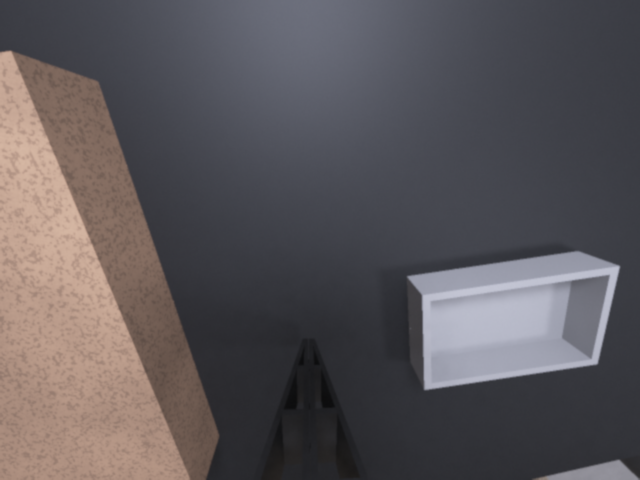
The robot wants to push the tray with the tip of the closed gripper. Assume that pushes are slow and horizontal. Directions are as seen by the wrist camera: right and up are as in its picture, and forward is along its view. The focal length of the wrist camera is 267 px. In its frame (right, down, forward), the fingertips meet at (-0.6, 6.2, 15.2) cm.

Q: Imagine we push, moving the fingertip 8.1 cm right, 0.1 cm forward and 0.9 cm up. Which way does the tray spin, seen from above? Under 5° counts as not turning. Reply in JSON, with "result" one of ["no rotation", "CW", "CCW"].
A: {"result": "no rotation"}

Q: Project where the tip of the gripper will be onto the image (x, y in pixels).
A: (450, 332)
